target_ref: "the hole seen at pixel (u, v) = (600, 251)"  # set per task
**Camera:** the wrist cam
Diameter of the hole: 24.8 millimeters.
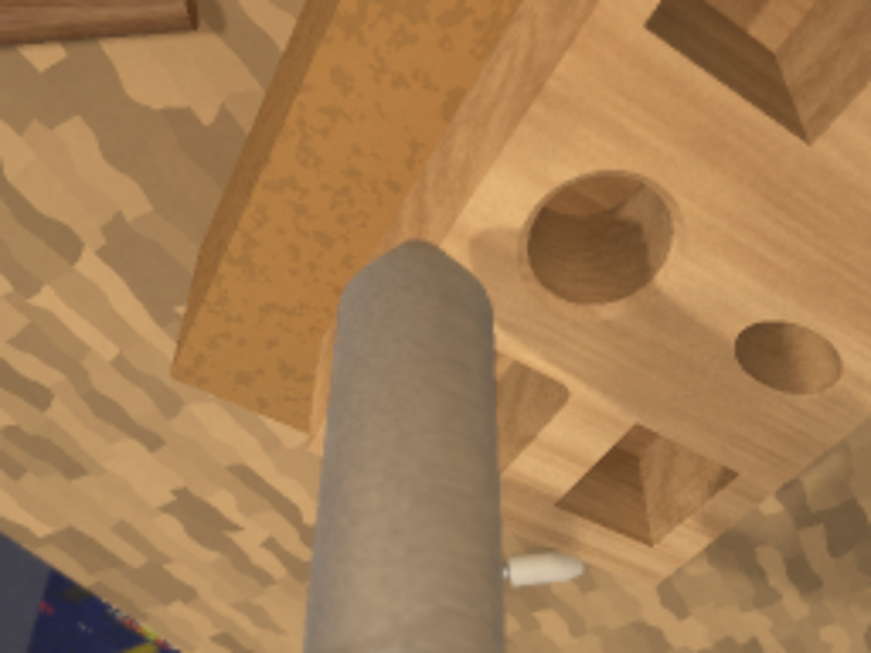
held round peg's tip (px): (417, 264)
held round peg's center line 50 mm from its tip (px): (409, 510)
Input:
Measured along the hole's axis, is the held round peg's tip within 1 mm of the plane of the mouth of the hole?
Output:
no
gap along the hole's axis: 17.0 mm
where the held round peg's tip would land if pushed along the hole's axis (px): (419, 200)
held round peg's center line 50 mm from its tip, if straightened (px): (411, 510)
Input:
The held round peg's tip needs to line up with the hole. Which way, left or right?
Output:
right
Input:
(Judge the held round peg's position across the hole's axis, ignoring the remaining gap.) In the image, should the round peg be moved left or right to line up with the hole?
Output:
Right
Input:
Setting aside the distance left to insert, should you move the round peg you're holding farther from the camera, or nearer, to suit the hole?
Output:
Farther
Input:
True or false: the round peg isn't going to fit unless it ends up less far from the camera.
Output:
False
